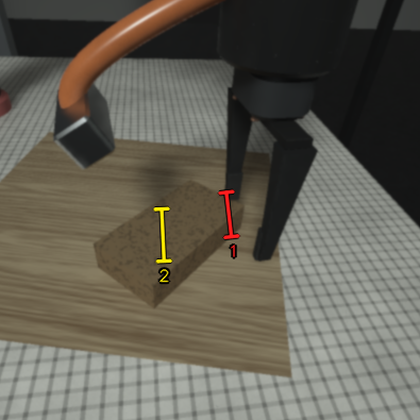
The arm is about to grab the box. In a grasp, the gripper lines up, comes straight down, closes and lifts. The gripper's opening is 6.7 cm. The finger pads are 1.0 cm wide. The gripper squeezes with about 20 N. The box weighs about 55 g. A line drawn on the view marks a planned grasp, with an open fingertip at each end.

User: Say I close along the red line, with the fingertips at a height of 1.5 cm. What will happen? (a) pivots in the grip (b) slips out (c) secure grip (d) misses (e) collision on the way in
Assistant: b
